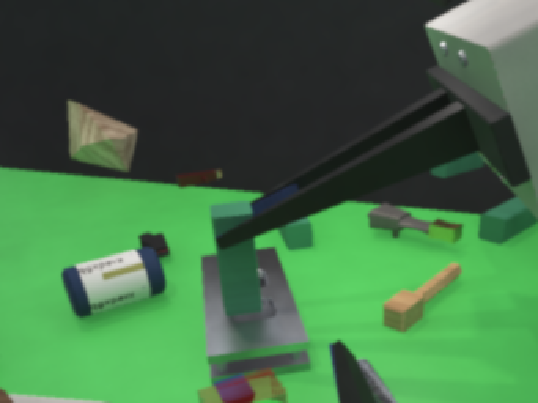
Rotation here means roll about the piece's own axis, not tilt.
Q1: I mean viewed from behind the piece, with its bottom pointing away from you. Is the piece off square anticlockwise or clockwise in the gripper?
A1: Anticlockwise
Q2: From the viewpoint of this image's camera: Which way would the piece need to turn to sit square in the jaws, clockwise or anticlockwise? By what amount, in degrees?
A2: Clockwise, 13°
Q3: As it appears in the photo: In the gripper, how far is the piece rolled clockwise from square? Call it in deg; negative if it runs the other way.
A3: -13
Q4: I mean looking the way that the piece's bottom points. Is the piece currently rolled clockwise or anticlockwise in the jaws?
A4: Anticlockwise
